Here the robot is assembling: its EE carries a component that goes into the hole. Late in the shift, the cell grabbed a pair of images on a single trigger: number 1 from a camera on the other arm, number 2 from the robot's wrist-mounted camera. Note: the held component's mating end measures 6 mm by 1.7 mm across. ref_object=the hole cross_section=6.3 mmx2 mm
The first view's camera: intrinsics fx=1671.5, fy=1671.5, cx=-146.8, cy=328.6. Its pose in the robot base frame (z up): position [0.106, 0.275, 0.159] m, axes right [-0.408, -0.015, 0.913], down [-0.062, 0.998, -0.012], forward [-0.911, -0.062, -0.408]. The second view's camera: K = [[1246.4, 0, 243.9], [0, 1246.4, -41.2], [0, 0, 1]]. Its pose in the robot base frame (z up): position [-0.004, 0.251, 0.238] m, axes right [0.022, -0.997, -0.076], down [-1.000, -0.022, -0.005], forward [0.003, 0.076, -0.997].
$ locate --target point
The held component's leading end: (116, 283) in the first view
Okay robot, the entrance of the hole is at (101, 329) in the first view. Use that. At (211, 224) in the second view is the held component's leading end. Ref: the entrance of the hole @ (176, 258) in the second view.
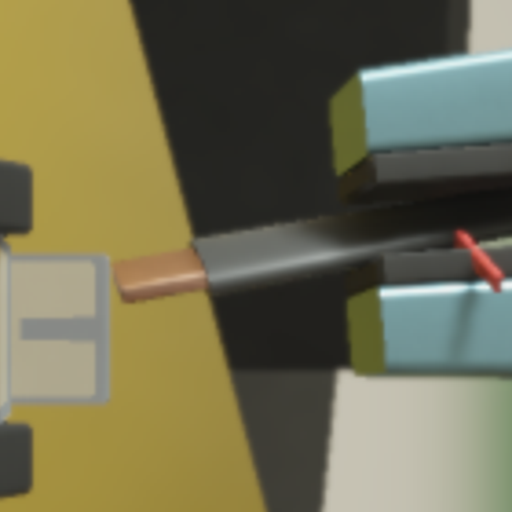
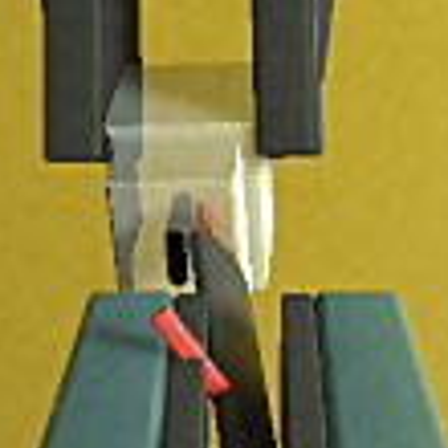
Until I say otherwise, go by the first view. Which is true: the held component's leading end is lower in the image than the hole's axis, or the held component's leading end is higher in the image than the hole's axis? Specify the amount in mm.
higher, 3.8 mm
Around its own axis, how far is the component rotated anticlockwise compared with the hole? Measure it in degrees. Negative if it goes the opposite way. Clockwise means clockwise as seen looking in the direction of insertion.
27
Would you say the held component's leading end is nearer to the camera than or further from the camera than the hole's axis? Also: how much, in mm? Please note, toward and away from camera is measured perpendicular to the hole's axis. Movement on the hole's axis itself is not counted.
nearer, 4.1 mm
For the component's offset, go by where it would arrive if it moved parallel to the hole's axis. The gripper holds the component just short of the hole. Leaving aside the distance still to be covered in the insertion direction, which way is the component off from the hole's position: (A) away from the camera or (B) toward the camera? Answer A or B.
B
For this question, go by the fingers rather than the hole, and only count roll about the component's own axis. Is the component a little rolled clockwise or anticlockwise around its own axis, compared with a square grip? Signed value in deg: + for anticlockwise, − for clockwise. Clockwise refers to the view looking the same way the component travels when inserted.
31
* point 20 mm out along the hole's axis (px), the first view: (340, 329)
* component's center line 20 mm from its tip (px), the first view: (357, 239)
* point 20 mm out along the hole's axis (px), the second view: (146, 400)
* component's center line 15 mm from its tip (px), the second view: (228, 323)
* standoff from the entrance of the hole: 0.9 mm
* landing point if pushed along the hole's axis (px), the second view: (212, 219)
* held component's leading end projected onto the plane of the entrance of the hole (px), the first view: (105, 283)
